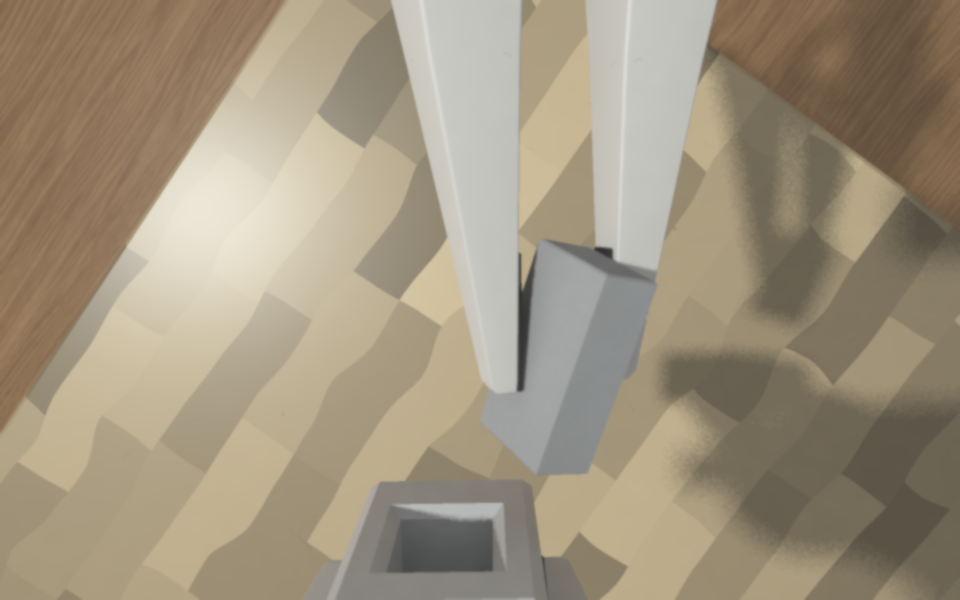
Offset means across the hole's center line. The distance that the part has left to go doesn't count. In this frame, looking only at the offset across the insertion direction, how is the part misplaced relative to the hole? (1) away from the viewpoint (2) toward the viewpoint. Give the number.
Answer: 1
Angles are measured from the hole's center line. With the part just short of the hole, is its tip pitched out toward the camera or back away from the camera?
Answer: Back away from the camera
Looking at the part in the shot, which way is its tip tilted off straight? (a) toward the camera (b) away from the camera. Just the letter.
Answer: b
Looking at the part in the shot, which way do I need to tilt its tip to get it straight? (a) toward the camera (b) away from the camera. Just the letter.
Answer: a
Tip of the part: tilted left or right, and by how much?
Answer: Left by 18°
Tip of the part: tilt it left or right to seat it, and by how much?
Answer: Right by 18°
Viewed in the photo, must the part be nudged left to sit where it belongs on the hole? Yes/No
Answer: Yes
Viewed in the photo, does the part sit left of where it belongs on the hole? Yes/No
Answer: No
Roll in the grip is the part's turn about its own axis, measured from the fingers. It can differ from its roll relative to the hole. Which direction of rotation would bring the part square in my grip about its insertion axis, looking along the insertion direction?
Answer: Clockwise
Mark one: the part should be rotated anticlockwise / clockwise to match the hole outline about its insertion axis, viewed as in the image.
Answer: clockwise
